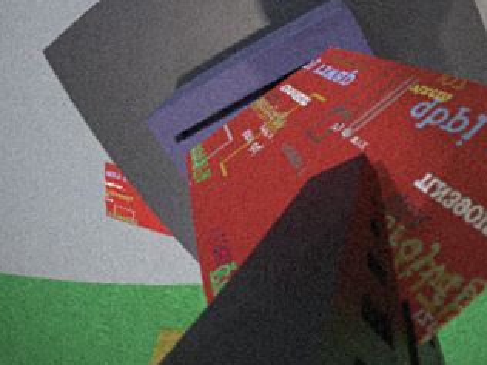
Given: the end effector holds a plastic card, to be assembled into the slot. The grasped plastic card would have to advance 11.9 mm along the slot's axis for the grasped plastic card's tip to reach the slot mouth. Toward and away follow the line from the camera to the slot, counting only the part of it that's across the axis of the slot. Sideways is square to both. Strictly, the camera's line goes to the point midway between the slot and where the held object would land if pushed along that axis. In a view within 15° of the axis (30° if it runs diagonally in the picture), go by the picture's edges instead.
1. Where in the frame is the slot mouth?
(239, 104)
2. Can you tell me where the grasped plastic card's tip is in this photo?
(259, 100)
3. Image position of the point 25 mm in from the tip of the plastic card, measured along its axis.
(283, 124)
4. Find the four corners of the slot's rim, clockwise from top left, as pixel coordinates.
(173, 137), (312, 60), (316, 67), (177, 144)
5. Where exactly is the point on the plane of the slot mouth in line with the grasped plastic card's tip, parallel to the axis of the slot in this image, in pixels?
(263, 88)
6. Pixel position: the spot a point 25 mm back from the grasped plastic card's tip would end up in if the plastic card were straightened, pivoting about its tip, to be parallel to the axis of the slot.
(247, 136)
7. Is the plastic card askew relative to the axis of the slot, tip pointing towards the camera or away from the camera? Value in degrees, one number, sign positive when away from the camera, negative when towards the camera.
13
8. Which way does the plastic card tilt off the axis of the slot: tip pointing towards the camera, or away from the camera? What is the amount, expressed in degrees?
13° away
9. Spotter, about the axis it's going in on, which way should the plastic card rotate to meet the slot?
Clockwise
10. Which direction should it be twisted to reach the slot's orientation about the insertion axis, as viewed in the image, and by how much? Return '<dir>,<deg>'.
clockwise,2
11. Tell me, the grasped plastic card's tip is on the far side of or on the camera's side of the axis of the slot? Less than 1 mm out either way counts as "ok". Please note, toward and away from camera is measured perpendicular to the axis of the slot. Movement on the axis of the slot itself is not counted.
camera's side
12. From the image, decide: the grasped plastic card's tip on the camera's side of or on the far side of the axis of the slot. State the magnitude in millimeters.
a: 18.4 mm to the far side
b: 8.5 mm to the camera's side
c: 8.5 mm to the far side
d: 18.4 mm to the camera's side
b
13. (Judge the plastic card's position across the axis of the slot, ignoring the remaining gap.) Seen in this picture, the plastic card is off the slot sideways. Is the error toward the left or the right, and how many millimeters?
Toward the right, 5.1 mm
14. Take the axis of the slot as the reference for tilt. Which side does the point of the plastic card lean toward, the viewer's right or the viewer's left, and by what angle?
The viewer's left, 15°
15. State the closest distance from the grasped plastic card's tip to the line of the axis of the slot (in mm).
10.0
